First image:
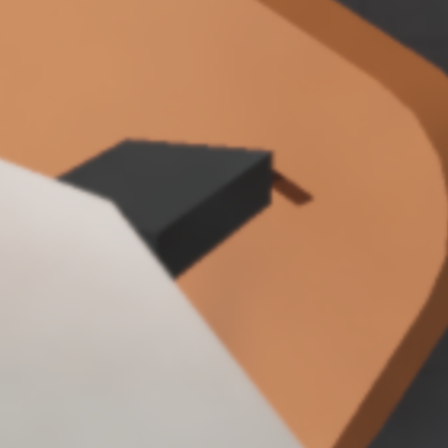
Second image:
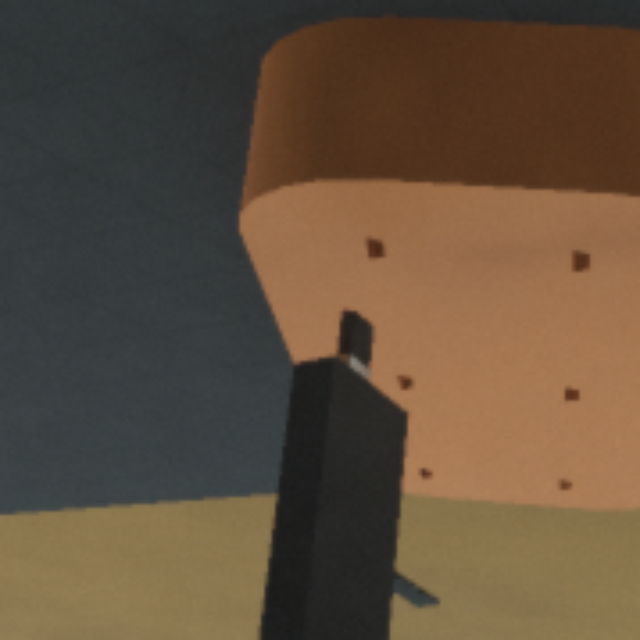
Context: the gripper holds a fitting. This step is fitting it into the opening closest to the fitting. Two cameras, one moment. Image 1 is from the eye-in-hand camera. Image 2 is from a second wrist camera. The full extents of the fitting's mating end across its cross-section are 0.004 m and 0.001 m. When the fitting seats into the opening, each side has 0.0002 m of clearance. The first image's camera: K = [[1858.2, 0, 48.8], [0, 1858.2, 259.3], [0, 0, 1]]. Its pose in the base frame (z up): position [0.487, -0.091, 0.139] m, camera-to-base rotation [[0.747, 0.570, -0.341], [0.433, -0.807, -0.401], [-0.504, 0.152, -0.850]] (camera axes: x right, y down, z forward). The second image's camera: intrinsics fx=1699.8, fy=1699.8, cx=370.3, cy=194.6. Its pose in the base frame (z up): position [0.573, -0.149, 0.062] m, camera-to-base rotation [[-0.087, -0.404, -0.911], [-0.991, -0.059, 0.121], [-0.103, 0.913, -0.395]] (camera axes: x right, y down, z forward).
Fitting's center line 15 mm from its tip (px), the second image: (341,496)
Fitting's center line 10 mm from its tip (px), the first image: (179,183)
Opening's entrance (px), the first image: (286,188)
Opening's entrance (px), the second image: (375,248)
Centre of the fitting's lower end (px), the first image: (225,152)
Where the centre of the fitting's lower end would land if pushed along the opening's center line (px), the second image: (366,266)
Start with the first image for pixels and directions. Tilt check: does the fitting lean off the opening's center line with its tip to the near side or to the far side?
Far side
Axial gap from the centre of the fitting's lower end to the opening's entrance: 5 mm
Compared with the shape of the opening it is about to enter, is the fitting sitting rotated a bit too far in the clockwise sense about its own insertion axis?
No
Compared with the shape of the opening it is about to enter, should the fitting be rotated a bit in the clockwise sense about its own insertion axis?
Yes
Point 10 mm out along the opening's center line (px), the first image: (229,205)
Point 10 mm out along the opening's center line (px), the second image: (362,370)
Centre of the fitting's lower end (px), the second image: (360,319)
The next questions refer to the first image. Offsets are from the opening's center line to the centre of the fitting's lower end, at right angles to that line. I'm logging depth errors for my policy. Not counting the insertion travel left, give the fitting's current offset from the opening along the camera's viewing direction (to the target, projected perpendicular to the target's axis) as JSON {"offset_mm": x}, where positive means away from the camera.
{"offset_mm": 2}
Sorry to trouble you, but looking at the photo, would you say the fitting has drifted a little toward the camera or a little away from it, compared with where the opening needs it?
away
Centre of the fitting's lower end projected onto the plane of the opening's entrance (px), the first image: (251,146)
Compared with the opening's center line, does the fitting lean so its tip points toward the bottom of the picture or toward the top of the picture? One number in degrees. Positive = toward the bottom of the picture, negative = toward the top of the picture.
-7
